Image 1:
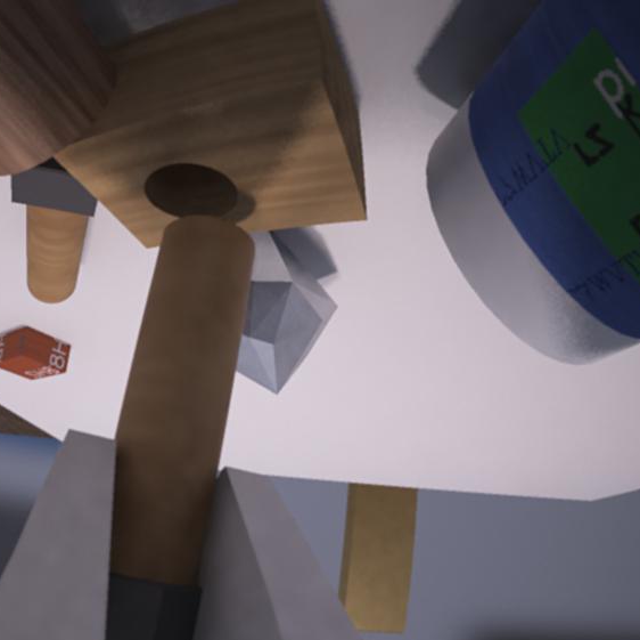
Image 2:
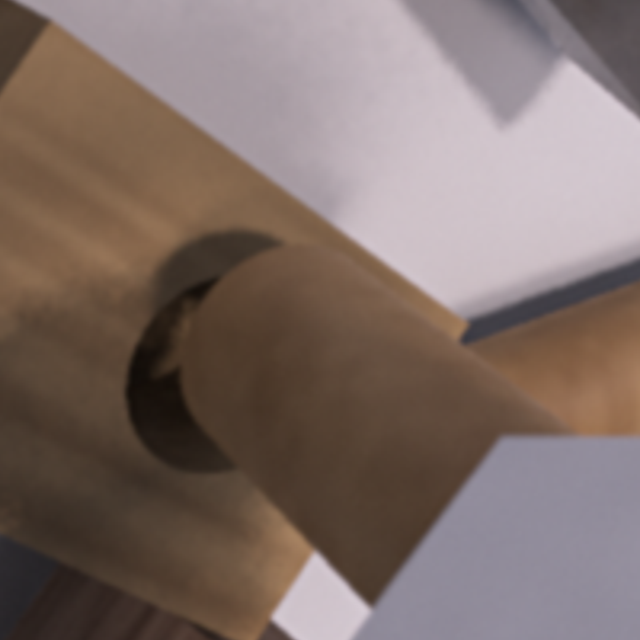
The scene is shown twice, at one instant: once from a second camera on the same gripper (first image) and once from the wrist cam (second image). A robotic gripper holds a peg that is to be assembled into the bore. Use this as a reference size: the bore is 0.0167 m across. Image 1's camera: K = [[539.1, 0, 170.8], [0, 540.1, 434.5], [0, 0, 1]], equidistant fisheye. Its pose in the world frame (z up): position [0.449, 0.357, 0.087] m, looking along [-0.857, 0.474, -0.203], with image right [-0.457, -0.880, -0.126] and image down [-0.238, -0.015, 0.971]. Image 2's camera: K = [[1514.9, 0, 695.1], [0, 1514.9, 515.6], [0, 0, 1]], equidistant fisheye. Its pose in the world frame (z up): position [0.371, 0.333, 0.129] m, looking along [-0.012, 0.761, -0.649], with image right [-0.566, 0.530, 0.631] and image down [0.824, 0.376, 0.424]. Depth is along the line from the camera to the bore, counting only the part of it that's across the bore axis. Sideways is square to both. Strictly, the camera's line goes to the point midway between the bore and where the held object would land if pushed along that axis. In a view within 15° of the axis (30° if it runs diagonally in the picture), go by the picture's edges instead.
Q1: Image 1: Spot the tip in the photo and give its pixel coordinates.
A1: (209, 240)
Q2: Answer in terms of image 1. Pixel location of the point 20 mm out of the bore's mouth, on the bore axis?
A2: (177, 291)
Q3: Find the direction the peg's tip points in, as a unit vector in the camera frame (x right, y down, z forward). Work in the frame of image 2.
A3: [-0.63, -0.48, 0.61]
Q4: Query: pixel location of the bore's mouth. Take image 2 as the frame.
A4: (224, 376)
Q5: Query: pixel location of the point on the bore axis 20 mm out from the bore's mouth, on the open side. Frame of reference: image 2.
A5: (340, 480)
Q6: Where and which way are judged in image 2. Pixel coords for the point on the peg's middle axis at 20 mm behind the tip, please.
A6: (415, 470)
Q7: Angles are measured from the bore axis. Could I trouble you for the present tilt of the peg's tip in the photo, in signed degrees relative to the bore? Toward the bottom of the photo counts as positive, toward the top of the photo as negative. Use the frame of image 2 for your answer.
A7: -2°
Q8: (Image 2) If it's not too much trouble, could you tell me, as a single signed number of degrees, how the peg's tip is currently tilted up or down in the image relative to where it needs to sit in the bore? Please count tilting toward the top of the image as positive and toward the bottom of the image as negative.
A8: +2°
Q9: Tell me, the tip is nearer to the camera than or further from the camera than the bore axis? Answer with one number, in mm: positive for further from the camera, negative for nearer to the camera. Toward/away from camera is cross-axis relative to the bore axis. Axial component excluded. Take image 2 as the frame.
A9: -3
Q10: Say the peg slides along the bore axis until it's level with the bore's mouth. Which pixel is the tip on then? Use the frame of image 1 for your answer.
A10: (213, 206)
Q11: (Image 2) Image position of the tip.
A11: (278, 344)
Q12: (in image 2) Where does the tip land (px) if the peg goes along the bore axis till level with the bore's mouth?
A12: (237, 312)
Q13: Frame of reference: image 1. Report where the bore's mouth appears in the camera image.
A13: (191, 193)
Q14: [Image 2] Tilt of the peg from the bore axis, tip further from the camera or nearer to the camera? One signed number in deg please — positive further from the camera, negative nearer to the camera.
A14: -4
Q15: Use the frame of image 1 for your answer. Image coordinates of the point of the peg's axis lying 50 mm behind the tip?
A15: (151, 528)
